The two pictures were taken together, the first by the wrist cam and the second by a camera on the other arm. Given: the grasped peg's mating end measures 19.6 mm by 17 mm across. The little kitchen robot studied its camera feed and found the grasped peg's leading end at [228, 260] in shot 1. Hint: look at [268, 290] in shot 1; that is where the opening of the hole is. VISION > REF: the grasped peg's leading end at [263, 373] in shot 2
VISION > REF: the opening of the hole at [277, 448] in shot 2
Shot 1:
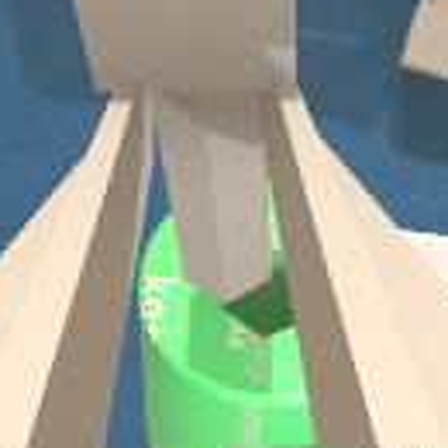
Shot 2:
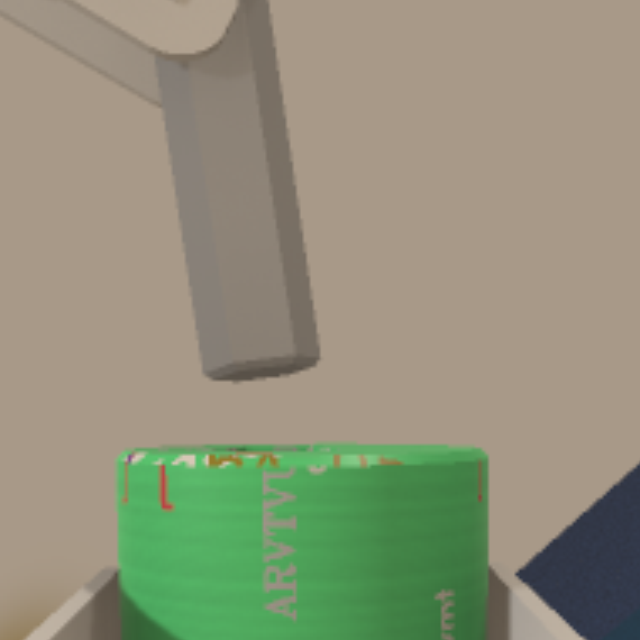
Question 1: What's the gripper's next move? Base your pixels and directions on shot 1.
Swing the grasped peg's rear end 4° right and 8° away from the camera, pivoting on its tip. Twist it 5° clockwise, as seen from its rear end. Shift the grasped peg 9 mm right and 2 mm away from the camera. Then slide it straight in.
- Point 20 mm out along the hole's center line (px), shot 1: [274, 230]
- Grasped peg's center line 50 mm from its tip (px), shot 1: [211, 107]
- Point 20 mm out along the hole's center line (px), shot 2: [275, 319]
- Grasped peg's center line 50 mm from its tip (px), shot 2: [217, 67]
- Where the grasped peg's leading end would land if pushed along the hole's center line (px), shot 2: [264, 447]
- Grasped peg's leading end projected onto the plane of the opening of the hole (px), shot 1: [227, 296]

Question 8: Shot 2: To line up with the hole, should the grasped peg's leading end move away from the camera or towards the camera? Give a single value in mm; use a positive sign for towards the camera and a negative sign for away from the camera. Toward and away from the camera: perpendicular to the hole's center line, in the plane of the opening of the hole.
+9

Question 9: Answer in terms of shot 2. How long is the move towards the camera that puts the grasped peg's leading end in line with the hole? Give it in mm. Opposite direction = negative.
+9
